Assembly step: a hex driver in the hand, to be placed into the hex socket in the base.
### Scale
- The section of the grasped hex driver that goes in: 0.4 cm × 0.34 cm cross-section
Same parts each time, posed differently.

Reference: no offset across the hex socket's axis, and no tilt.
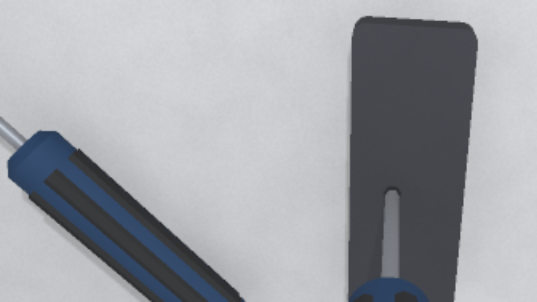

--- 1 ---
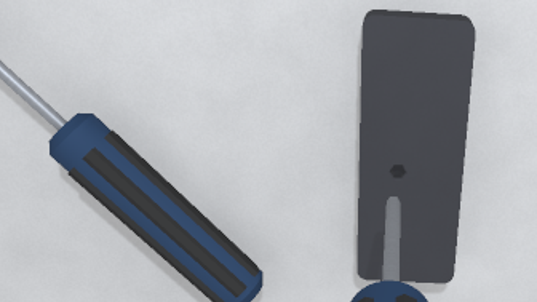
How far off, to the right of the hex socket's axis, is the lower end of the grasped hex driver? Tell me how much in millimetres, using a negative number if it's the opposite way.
-1.1
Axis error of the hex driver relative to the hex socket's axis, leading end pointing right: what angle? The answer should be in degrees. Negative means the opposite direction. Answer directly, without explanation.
0
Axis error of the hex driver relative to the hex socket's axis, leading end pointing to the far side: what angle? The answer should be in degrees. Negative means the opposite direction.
0
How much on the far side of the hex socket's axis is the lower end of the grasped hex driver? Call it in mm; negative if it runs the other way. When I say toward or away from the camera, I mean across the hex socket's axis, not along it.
0.1
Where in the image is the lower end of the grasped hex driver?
(393,201)
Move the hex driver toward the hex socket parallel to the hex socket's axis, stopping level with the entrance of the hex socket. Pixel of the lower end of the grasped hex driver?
(394,172)

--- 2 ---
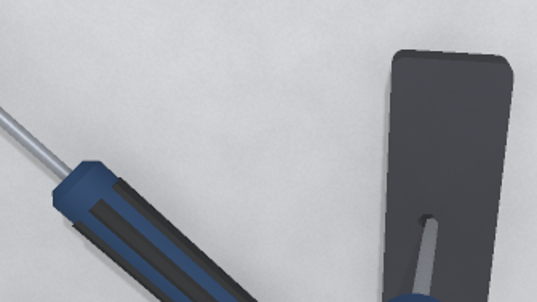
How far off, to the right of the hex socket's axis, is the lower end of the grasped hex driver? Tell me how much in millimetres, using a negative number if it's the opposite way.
1.3
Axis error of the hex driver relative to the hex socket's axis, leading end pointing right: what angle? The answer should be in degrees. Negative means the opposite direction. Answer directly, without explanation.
5
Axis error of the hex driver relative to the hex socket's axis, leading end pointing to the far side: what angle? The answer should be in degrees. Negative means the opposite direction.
4
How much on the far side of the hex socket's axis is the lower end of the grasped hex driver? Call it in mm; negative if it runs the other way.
-0.1
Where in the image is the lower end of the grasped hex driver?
(431,223)
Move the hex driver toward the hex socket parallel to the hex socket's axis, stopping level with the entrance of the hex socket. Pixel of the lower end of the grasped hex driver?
(431,221)

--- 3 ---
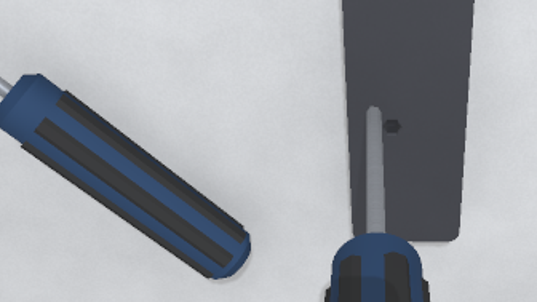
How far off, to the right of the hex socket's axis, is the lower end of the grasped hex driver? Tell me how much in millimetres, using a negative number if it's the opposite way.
-5.1
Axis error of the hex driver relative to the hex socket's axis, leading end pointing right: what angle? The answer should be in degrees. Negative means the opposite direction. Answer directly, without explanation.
-2
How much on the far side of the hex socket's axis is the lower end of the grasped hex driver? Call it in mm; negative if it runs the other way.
-6.2
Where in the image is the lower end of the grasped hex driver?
(373,112)
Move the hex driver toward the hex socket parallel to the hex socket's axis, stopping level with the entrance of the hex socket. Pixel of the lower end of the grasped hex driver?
(374,105)

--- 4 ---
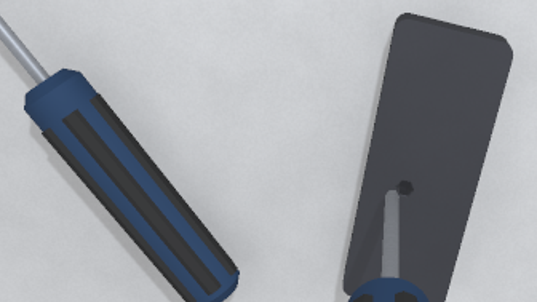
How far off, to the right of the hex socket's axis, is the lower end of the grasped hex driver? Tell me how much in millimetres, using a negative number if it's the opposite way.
-3.7
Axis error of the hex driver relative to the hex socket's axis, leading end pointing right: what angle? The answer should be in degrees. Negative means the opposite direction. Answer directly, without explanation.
0
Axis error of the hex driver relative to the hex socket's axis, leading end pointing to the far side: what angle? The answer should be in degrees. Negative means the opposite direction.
0
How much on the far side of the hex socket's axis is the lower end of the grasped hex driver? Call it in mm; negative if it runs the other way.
-0.3
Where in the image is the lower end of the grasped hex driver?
(392,195)
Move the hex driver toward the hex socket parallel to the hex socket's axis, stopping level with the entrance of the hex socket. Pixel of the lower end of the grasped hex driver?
(392,187)

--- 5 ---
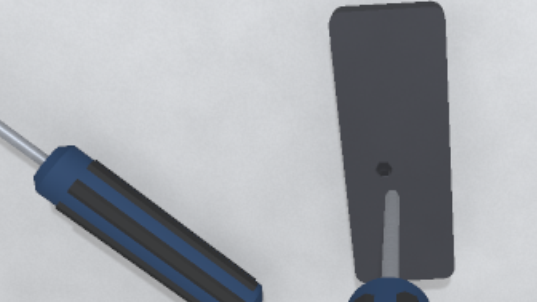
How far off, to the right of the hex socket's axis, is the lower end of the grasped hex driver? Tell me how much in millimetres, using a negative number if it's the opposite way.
2.8
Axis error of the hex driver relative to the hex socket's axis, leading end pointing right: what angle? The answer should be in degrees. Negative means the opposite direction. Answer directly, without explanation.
0
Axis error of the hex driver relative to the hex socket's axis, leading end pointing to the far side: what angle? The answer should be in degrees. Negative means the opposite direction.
0
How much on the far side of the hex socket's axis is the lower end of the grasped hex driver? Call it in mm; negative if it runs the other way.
0.5
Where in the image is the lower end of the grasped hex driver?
(392,195)
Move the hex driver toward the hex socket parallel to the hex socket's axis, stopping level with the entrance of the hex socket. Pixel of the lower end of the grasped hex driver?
(393,171)

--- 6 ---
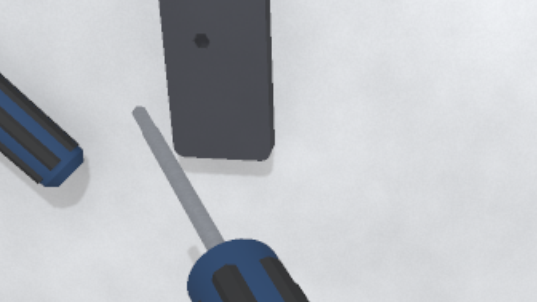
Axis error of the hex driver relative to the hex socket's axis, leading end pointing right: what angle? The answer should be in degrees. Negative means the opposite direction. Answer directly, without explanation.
-28
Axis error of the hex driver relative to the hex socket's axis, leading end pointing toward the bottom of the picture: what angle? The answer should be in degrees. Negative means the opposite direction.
-13
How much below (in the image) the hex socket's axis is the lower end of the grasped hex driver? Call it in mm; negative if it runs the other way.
3.5
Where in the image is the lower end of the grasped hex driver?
(139,112)
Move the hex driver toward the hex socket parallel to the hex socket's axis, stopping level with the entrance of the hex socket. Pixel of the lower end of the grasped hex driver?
(201,52)

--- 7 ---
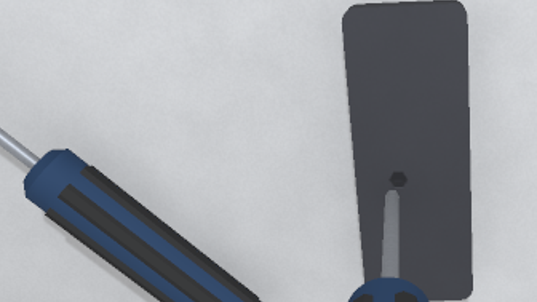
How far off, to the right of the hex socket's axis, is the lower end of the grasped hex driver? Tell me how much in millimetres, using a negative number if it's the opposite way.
-1.2
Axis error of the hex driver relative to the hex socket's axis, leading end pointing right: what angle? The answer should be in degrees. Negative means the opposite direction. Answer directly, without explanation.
-2
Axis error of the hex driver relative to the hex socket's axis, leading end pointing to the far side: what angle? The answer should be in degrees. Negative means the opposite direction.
-3
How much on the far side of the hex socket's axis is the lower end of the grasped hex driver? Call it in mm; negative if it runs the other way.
4.4
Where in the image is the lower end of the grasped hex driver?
(392,195)
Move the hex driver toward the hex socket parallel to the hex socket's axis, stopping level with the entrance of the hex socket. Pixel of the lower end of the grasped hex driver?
(392,194)
